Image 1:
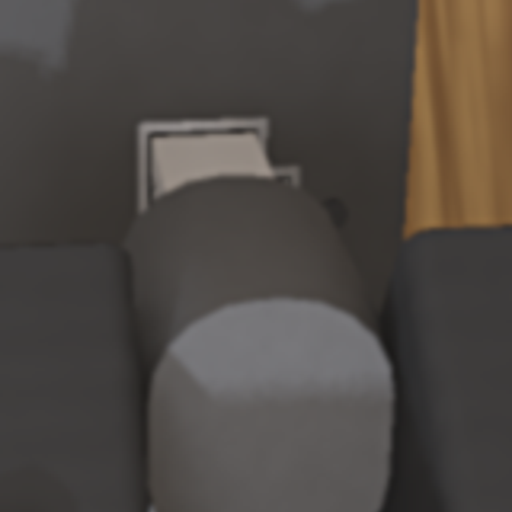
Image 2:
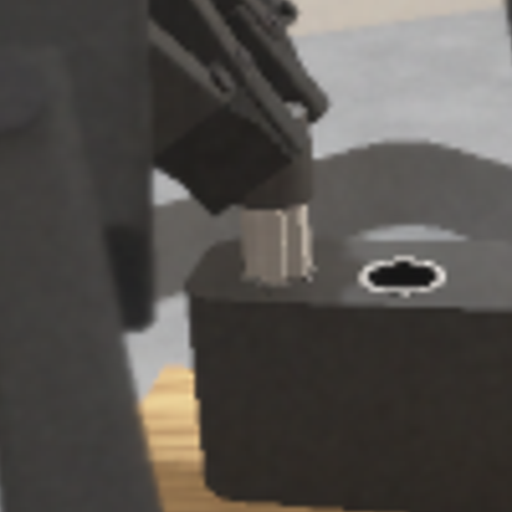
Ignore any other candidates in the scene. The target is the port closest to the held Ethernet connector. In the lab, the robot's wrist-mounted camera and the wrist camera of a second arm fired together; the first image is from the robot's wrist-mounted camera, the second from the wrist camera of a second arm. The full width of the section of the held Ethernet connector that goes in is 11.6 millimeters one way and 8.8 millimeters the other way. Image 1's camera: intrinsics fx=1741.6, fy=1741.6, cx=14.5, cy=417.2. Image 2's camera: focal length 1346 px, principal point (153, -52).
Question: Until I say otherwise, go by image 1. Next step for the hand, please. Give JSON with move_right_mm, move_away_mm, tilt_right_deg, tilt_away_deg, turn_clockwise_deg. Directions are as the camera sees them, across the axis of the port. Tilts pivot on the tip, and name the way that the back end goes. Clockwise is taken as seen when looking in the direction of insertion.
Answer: {"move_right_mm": 0.0, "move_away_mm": 0.0, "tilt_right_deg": 0, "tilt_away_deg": 0, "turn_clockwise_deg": 0}
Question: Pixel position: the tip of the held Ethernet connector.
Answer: (201, 219)
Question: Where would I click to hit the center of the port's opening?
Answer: (201, 218)
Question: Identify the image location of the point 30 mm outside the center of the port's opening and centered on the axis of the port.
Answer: (263, 421)
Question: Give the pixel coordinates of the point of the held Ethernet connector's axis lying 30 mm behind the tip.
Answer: (263, 422)
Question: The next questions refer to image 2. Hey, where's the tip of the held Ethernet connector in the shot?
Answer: (279, 272)
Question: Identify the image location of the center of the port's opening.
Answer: (279, 272)
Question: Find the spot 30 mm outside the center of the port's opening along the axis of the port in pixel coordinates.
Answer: (266, 124)
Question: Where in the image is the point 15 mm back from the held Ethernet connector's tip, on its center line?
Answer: (272, 198)
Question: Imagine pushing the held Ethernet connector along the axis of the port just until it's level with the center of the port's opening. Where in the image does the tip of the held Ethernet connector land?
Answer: (279, 272)
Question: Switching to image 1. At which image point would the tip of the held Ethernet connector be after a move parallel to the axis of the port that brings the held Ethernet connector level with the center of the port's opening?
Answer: (201, 218)
